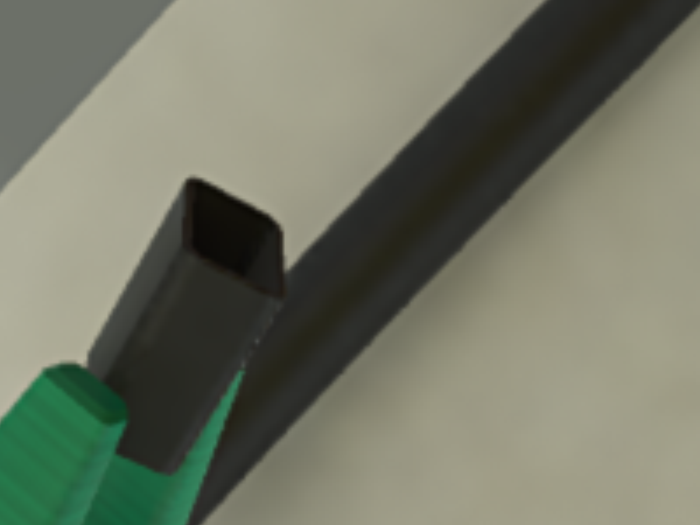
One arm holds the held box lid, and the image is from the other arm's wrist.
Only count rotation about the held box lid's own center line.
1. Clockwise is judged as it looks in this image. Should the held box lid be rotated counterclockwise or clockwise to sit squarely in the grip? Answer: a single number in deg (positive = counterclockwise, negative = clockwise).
-31

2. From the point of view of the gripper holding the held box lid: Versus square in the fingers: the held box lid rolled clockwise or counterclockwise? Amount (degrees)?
31° clockwise
